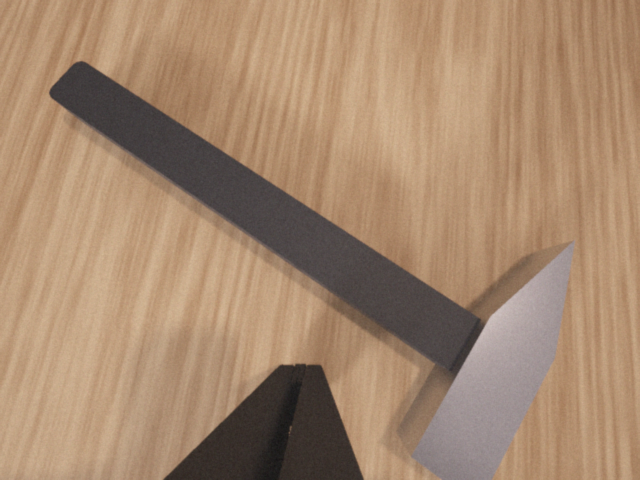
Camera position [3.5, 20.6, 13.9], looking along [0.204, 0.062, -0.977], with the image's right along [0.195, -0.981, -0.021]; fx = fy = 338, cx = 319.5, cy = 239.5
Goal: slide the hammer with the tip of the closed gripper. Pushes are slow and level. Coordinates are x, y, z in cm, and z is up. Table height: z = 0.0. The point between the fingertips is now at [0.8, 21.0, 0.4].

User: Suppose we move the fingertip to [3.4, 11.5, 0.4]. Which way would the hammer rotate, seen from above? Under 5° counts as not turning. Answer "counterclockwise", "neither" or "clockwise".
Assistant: counterclockwise
